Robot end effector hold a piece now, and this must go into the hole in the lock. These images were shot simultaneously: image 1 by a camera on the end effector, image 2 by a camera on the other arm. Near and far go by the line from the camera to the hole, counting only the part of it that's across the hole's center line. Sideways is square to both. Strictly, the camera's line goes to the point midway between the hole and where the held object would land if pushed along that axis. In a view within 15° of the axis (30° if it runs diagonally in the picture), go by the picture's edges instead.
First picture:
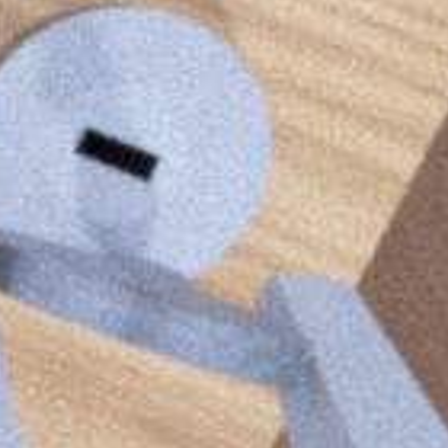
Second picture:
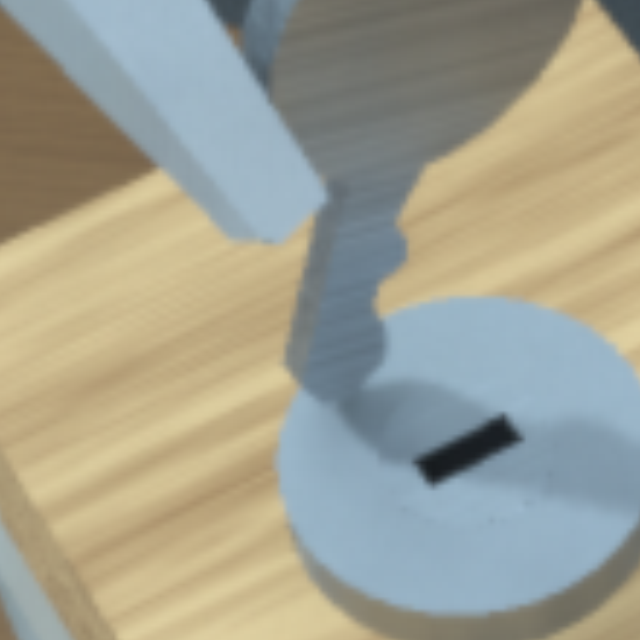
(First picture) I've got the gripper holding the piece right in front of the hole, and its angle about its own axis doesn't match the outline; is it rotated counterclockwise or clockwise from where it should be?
It's rotated 5° counterclockwise from where it should be.
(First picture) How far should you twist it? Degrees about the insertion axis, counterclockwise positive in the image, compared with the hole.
-5
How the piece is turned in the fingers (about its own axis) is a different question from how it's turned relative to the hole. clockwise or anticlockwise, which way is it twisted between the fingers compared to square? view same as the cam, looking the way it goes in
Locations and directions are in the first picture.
clockwise
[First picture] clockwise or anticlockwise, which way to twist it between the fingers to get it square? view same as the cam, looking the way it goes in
anticlockwise
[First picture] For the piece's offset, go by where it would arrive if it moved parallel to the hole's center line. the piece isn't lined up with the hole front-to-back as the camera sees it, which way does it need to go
forward, toward the camera
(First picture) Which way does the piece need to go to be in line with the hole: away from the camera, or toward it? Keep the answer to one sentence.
It needs to go toward the camera.
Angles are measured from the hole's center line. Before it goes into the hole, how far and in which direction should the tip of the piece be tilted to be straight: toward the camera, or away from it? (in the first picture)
20° toward the camera
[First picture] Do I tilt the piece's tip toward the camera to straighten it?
Yes.
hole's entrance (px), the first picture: [117, 154]
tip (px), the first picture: [142, 271]
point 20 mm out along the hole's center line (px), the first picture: [186, 187]
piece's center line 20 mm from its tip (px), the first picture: [137, 287]
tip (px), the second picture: [327, 389]
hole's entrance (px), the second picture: [468, 450]
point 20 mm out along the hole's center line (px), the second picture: [441, 287]
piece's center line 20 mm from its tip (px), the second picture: [375, 192]
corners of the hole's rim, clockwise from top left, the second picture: [411, 461], [504, 413], [524, 440], [431, 488]
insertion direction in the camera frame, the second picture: [0.02, 0.43, 0.90]
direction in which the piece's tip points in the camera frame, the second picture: [-0.27, 0.57, 0.77]
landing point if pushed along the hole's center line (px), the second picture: [329, 402]
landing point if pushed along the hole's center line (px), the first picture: [137, 268]
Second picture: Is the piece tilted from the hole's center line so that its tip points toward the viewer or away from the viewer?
toward
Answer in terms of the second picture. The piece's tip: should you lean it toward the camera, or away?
away
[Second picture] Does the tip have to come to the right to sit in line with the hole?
yes
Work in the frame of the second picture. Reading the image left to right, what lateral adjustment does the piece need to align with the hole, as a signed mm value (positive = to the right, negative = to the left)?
+9.8 mm
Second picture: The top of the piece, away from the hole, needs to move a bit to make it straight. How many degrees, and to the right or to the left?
19° to the left
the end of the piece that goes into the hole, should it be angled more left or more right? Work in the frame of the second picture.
right
